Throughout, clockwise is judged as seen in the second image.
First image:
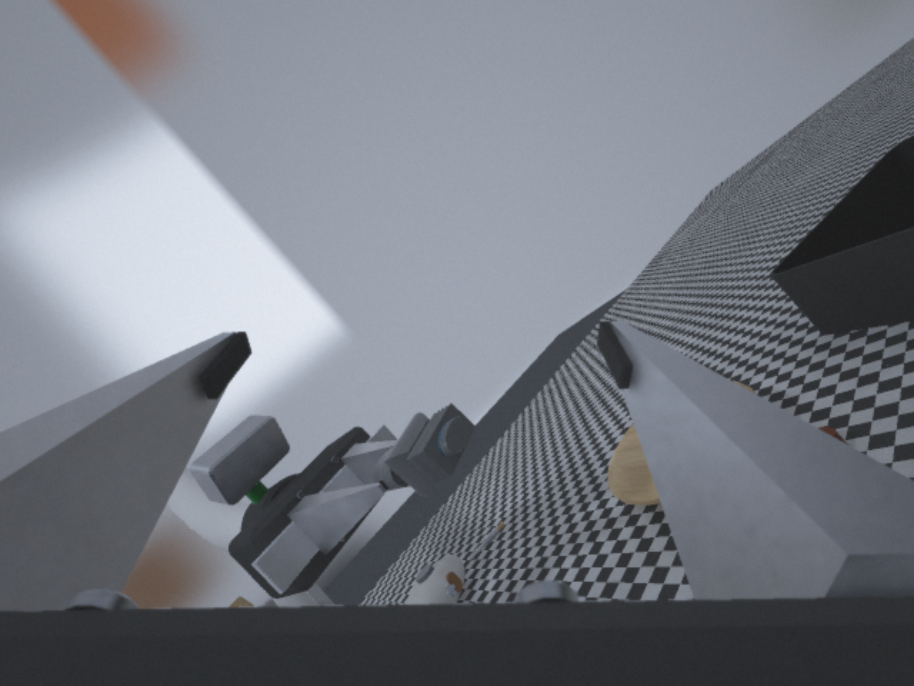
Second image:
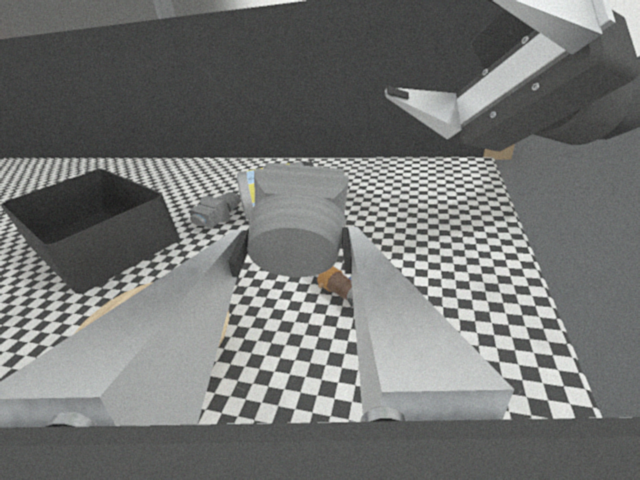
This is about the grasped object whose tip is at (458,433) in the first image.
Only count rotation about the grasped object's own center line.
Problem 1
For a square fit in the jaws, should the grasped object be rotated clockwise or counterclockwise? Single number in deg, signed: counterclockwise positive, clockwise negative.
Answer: +7
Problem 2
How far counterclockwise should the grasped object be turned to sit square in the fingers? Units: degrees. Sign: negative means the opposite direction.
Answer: +7
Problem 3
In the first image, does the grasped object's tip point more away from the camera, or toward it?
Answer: Toward
